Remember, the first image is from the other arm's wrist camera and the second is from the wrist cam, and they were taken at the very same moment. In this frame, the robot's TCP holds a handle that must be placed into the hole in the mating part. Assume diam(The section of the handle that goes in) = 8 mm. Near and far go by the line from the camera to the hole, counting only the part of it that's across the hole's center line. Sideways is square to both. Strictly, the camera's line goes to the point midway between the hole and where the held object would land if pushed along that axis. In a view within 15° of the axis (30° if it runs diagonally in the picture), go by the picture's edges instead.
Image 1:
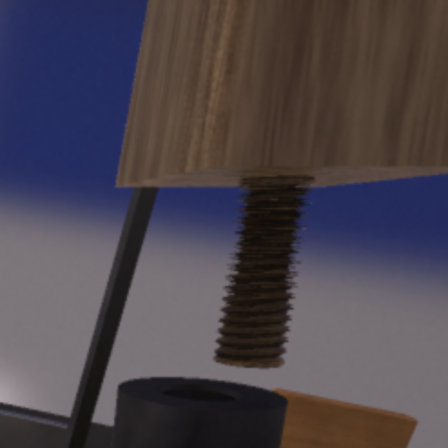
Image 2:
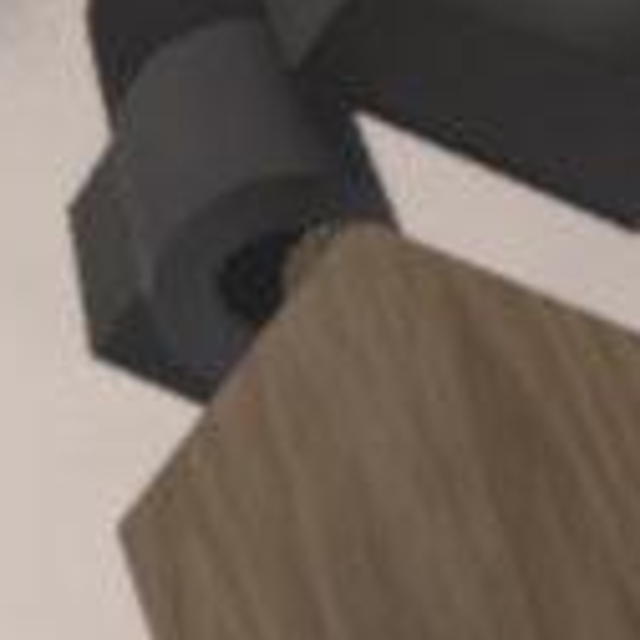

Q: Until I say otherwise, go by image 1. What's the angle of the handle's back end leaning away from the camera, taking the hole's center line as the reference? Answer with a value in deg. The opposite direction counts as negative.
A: 0.0
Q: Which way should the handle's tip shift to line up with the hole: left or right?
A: Left
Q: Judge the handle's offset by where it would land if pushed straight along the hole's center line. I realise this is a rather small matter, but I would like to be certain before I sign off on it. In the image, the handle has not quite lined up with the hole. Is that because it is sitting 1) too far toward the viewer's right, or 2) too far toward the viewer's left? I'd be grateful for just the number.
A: 1
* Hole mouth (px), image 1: (199, 392)
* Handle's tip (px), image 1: (247, 362)
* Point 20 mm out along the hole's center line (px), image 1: (222, 225)
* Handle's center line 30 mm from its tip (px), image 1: (290, 93)
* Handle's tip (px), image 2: (336, 267)
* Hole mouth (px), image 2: (277, 283)
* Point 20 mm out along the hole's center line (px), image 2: (330, 456)
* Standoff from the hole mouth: 3.9 mm
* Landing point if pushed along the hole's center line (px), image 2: (326, 236)
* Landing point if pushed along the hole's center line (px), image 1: (242, 393)
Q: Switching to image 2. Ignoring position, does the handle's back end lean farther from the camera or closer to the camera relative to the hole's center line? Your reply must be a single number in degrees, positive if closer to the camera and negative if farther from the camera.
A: 0.0
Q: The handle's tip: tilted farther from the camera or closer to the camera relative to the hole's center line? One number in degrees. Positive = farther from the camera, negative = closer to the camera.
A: 0.0
